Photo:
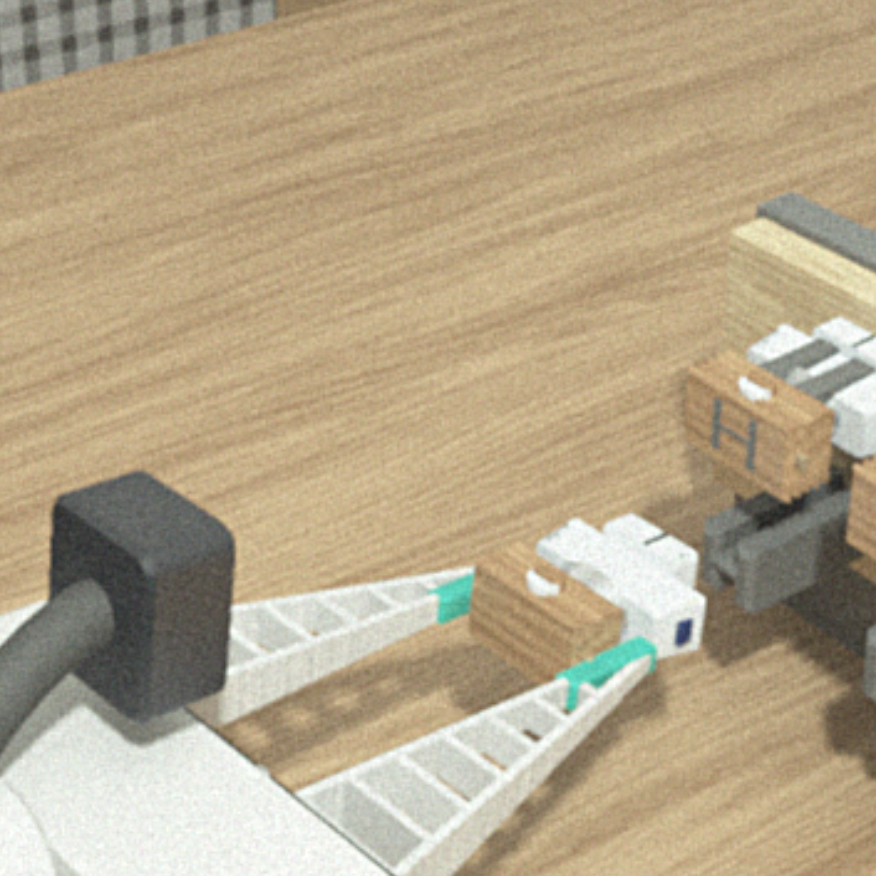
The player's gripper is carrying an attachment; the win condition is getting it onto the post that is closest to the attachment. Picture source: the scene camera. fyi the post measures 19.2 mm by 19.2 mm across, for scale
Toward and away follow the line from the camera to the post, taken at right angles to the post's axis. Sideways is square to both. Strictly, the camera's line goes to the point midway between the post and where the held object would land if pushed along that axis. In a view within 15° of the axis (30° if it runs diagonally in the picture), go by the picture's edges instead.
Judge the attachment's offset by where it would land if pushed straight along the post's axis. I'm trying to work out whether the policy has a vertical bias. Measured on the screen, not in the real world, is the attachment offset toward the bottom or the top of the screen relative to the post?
Top

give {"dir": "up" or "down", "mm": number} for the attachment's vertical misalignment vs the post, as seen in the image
{"dir": "up", "mm": 6.9}

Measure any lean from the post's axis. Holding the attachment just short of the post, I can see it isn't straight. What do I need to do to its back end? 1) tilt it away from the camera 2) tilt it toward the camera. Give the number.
1

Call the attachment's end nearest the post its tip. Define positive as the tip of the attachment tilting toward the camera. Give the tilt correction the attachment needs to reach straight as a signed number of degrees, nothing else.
7.9

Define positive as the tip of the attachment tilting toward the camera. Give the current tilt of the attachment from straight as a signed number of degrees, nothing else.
-7.9

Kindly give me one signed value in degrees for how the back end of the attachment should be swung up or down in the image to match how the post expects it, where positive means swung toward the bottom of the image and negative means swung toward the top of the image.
+2.4°
